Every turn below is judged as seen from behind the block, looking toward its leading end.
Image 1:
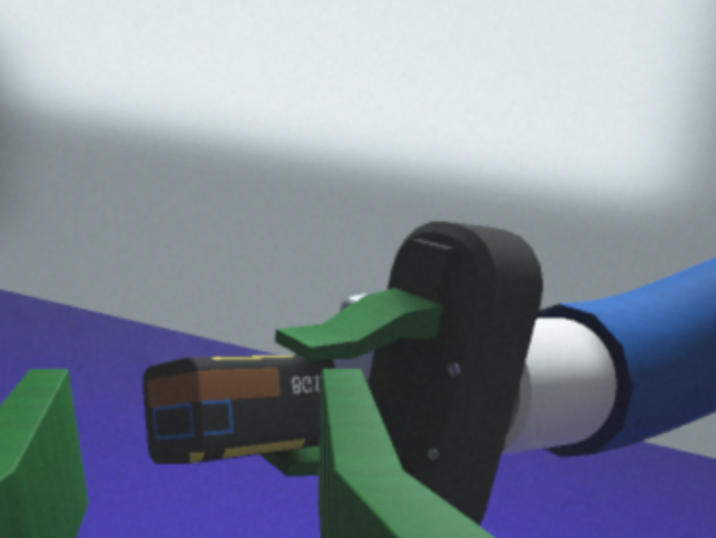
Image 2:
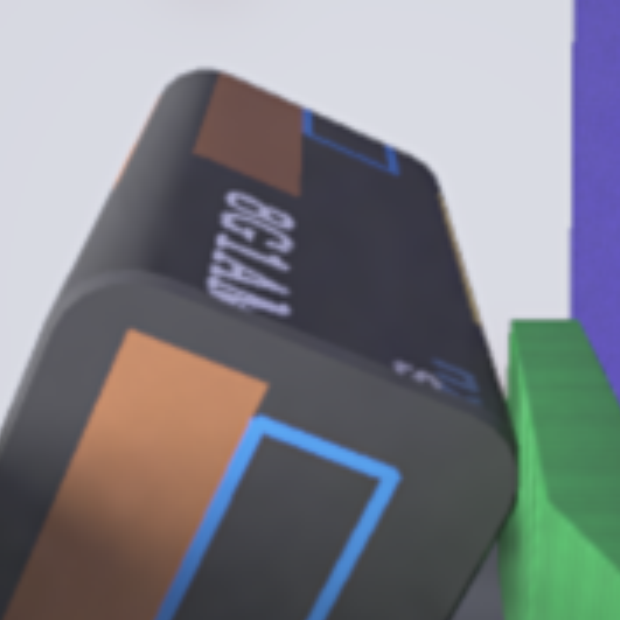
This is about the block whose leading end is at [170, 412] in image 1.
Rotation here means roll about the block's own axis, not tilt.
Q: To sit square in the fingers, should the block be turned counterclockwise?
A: Yes

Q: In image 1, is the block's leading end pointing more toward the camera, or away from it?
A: Toward

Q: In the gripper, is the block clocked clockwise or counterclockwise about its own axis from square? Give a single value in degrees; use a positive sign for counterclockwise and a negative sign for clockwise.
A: -25
